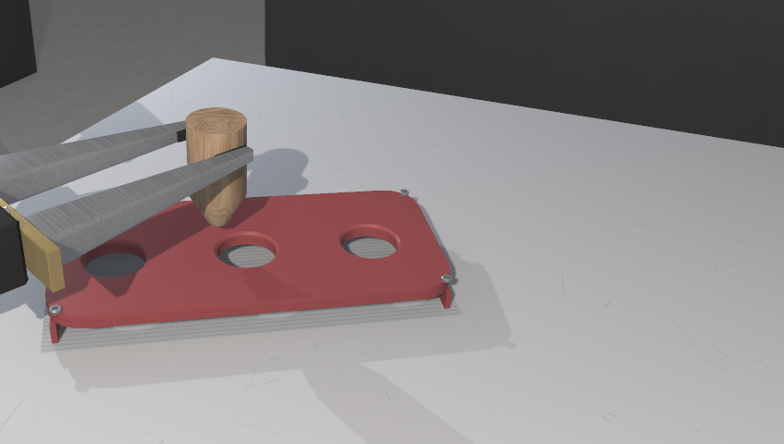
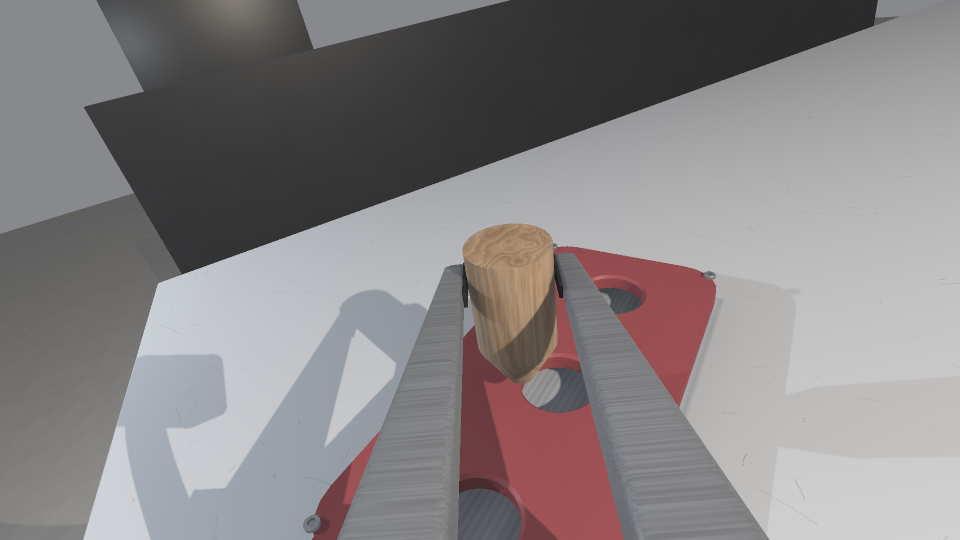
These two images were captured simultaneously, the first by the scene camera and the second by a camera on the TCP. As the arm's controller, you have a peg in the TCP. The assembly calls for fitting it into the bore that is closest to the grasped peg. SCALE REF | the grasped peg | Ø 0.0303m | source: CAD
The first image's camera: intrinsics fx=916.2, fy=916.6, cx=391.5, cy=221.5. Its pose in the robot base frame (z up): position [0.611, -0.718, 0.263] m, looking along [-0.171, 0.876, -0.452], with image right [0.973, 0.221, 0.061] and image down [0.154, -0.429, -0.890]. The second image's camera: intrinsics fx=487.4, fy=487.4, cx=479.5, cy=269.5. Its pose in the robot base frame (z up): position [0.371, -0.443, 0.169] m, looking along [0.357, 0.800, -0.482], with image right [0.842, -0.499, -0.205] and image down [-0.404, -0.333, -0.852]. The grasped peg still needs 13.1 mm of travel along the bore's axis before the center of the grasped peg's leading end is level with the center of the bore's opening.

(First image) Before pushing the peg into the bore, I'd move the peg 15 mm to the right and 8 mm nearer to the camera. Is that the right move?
Yes. It's already straight, so go ahead.
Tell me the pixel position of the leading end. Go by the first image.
(218, 221)
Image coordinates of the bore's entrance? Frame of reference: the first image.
(246, 249)
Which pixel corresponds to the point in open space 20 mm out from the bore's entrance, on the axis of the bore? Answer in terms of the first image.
(246, 217)
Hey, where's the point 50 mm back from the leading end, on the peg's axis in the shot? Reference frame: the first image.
(216, 137)
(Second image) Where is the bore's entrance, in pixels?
(558, 380)
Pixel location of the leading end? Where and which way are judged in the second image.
(521, 373)
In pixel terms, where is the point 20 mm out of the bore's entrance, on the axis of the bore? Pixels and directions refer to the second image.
(556, 345)
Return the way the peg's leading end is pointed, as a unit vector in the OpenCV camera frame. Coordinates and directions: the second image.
[0.12, 0.84, 0.53]
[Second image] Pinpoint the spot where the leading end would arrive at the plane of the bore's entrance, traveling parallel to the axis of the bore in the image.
(523, 396)
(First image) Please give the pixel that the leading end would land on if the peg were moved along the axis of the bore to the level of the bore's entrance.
(218, 241)
